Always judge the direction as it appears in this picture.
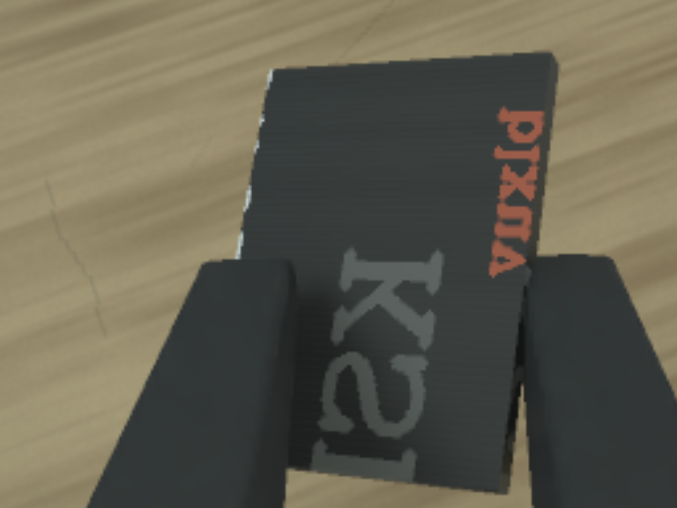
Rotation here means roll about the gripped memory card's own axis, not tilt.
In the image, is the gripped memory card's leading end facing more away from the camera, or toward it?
Away
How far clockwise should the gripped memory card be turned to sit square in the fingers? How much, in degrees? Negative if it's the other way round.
23
